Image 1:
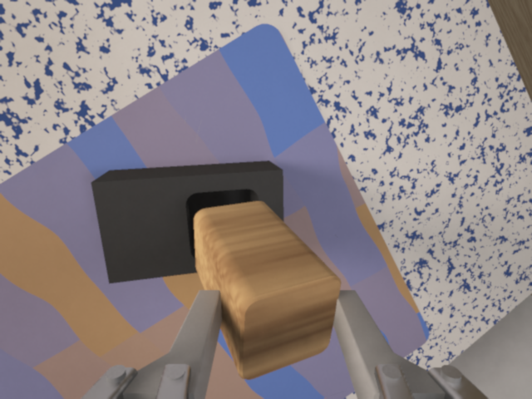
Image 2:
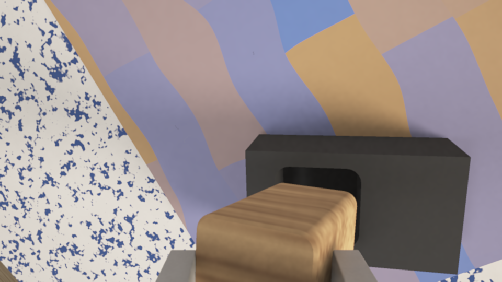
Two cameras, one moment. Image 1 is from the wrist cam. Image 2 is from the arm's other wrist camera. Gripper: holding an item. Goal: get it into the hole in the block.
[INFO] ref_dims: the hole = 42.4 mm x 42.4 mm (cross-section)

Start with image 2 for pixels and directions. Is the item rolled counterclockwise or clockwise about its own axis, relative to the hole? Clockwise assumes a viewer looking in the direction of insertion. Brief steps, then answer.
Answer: Across its tip, its midline runs from [272, 222] to [352, 236]
Matched to the hole, that would run from [272, 223] to [352, 235]
So it's rolled about 2° clockwise
Answer: clockwise
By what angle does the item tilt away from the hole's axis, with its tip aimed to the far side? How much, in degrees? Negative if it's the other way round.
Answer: 9
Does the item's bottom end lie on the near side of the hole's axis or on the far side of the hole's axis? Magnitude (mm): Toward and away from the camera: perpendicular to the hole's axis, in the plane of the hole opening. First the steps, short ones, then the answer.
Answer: Image 2: tip at [310, 229], hole at [316, 207]
Image 1: tip at [231, 237], hole at [224, 225]
Let g be the gap along the axis, d the offset away from image 2's camera, and s the offset to the right in image 2
s ≈ -1.7 mm
In image 2 it looks 10.0 mm out along the axis: 0.4 g + 0.92 d + 0.01 s = 10.0
In image 1 it looks 7.0 mm out along the axis: 0.34 g - 0.91 d - 0.25 s = 7.0
Solving: g = 22.4 mm, d = 1.1 mm
Answer: 1.1 mm to the far side
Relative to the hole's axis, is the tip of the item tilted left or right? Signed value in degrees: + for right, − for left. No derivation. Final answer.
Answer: 13
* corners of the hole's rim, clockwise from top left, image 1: [184, 193], [258, 187], [260, 253], [191, 262]
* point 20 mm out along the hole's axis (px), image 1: [227, 237]
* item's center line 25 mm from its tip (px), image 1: [248, 264]
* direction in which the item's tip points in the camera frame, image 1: [-0.41, -0.40, 0.82]
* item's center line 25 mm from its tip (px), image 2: [293, 245]
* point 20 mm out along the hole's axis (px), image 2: [314, 225]
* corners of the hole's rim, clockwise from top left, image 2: [274, 166], [362, 169], [358, 248], [275, 242]
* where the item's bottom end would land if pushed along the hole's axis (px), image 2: [313, 209]
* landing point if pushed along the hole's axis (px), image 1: [227, 223]
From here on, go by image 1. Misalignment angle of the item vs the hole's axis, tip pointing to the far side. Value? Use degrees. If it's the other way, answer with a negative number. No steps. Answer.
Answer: -13
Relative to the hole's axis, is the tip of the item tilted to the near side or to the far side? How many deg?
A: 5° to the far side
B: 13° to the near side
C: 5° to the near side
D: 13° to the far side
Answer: B
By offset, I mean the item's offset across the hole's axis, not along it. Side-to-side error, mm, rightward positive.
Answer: 2.0 mm
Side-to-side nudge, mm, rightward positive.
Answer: -2.0 mm
